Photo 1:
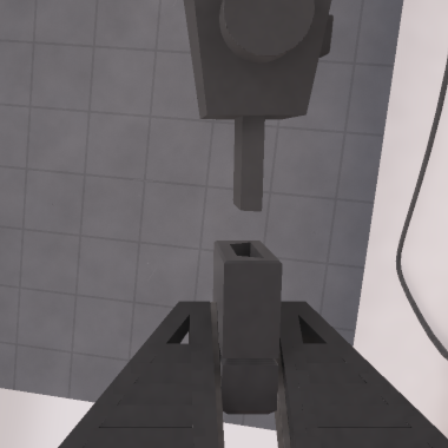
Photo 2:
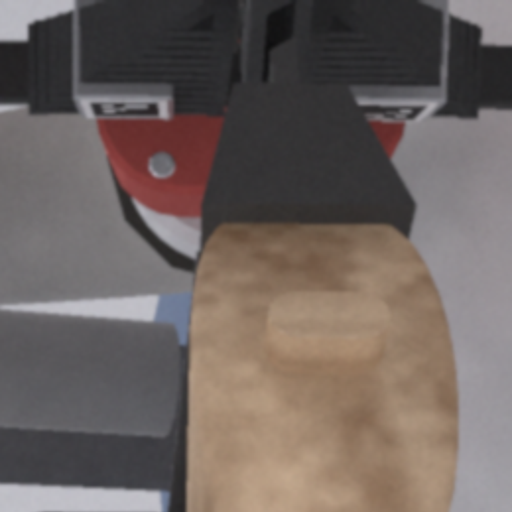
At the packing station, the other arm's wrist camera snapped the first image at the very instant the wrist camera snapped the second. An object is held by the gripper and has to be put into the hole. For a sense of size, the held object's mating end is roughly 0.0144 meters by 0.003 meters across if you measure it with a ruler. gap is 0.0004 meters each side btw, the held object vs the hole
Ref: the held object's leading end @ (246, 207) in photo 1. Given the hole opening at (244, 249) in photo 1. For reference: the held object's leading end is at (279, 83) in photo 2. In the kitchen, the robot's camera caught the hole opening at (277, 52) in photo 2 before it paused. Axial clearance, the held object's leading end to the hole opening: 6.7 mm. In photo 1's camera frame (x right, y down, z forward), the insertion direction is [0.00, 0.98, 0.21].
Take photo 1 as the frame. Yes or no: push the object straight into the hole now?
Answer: Yes. It's lined up and straight, so guide it straight in.
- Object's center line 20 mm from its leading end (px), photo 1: (249, 73)
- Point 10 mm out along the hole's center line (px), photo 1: (246, 186)
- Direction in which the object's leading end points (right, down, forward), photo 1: [0.00, 0.98, 0.21]
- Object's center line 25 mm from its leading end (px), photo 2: (288, 207)
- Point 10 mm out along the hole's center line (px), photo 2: (280, 96)
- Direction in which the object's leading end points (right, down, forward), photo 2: [0.01, -0.81, 0.59]
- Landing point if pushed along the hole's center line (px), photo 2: (277, 54)
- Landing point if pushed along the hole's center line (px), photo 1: (244, 249)
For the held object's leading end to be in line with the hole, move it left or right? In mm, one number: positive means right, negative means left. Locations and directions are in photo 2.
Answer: +0.1
